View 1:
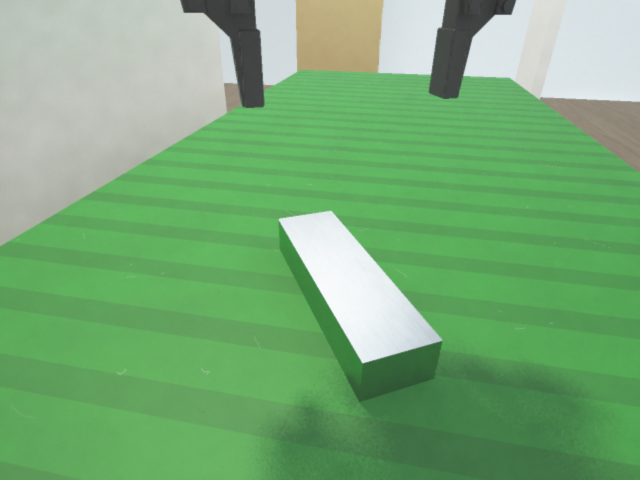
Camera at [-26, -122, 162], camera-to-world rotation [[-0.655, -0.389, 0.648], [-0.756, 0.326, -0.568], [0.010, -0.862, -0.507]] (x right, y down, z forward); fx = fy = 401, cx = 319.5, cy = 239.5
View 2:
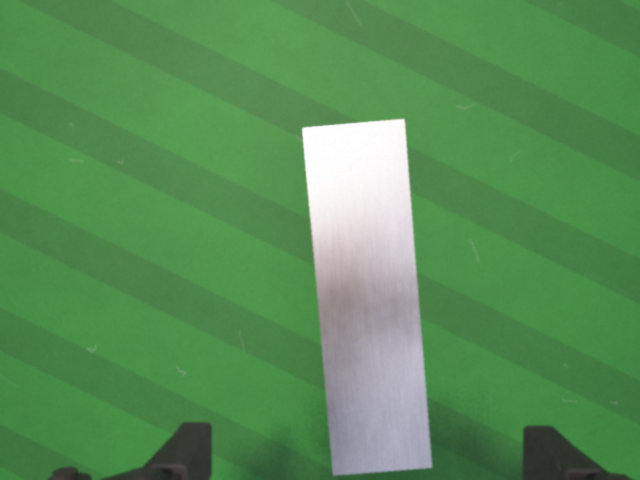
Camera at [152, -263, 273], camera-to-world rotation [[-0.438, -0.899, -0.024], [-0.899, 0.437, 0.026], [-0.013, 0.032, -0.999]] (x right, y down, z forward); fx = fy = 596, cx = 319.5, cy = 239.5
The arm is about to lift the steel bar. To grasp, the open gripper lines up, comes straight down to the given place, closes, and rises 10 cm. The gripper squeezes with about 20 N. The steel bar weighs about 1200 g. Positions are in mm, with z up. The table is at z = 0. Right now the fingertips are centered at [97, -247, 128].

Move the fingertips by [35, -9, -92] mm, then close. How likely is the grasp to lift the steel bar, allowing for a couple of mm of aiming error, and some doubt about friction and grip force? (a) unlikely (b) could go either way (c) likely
a

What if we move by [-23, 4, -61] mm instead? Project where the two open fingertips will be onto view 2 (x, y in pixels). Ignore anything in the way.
[264, 447] and [482, 450]
